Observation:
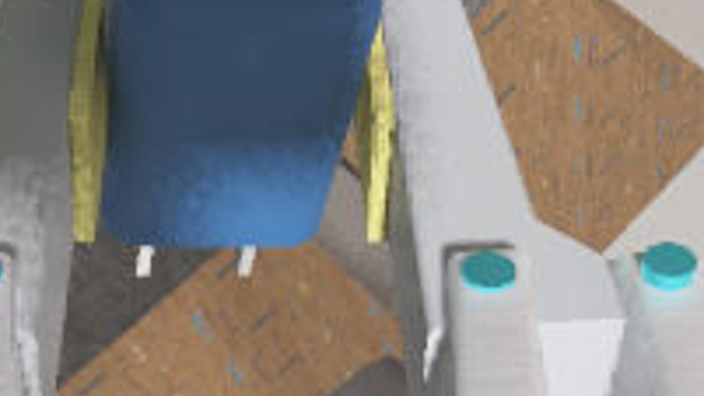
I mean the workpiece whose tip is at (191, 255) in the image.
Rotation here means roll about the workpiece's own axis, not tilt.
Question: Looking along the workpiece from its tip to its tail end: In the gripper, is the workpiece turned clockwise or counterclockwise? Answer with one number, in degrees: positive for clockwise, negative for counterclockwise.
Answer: 4
